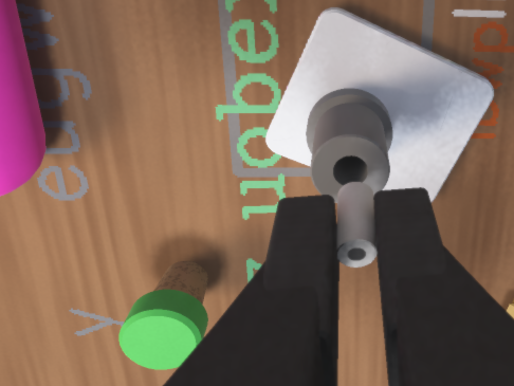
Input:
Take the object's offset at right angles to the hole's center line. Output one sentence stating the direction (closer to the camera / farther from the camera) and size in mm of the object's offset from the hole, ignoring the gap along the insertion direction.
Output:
The object is 1 mm farther from the camera.

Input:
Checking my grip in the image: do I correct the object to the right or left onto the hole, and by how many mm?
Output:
Left, 1 mm

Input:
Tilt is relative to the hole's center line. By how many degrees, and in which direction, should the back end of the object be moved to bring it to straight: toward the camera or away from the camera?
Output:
11°, toward the camera

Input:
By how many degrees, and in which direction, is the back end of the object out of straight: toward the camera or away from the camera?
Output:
11°, away from the camera

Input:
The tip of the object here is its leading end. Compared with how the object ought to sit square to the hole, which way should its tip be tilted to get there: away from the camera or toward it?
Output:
Away from the camera
